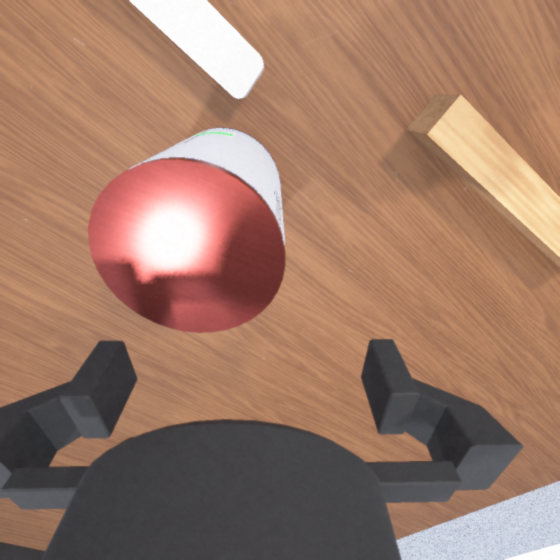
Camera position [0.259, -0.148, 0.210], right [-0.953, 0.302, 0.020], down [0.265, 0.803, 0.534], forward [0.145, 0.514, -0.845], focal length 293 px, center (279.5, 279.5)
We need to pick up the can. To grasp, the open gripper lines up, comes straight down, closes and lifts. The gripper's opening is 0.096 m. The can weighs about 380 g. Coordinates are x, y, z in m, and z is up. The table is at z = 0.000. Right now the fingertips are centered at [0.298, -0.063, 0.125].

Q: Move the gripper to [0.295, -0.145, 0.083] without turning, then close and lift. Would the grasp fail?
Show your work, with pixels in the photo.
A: Open fingertips: [63, 134] and [310, 137]
Their height above the table: 0.083 m
Way in: clear.
The fingers overlap it by 0.027 m from their tips.
They meet a corner or a slope.
That's too steep for friction to hold.
Answer: Yes

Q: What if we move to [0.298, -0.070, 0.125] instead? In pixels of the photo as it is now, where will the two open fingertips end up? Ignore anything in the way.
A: [121, 348] and [361, 346]

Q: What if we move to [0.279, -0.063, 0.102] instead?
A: [186, 313] and [389, 312]

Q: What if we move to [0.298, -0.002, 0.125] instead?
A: [197, 438] and [382, 435]

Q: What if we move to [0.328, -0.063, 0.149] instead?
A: [28, 431] and [297, 428]
